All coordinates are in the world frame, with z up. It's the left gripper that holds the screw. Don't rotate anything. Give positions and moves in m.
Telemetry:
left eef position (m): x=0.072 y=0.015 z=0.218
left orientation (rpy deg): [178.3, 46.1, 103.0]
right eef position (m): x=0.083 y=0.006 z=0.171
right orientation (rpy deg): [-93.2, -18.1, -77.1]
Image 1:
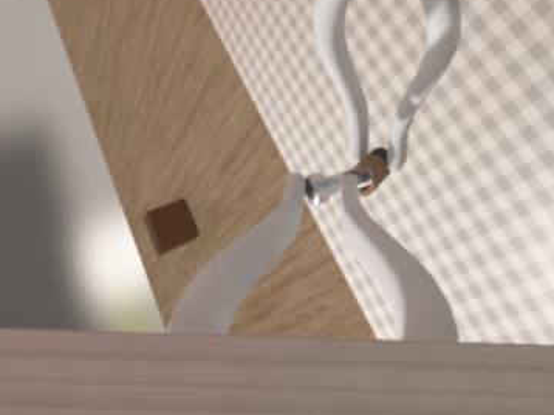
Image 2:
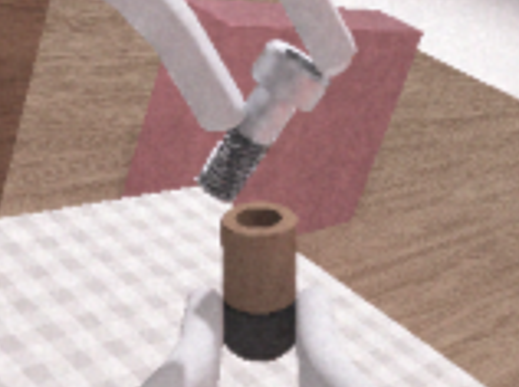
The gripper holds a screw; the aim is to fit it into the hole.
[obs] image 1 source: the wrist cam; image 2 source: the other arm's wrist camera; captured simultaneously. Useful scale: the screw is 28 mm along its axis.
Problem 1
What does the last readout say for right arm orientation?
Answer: [-93.2, -18.1, -77.1]
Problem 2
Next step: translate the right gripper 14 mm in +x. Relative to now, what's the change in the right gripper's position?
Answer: x=0.014 y=0.000 z=0.000
